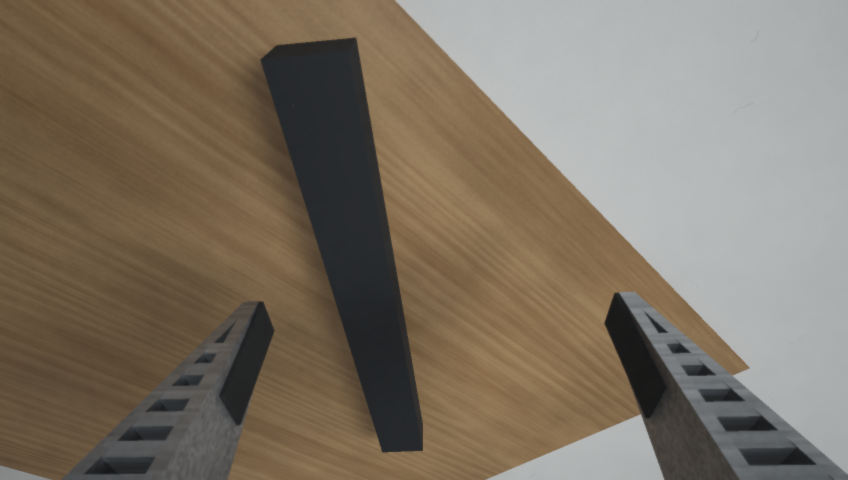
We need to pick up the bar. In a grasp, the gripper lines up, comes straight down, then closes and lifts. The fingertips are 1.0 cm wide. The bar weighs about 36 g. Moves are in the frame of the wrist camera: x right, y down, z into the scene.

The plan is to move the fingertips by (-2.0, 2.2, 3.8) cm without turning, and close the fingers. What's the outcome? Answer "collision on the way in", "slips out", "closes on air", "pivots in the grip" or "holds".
closes on air

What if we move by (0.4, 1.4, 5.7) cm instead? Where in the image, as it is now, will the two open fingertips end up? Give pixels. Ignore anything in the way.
(337, 325) and (549, 320)

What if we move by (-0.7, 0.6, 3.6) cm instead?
(289, 315) and (534, 309)

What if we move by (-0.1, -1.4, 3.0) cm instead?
(304, 250) and (561, 243)
